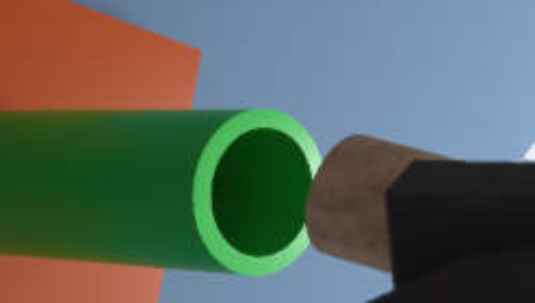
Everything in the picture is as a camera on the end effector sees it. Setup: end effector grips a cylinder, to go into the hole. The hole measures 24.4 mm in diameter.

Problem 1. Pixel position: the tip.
(346,194)
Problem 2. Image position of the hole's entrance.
(266,192)
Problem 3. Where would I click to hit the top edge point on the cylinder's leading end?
(362,134)
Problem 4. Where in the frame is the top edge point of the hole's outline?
(270,127)
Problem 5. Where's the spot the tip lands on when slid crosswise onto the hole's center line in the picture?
(353,195)
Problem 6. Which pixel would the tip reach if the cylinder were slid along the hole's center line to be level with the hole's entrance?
(259,190)
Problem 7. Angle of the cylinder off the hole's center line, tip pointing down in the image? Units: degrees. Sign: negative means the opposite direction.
-12
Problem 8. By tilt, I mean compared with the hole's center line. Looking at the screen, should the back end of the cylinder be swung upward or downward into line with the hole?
upward
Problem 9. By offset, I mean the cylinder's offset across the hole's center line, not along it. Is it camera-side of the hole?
Yes.
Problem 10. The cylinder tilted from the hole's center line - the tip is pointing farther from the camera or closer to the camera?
closer
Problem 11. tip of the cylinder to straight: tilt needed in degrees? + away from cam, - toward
+8°
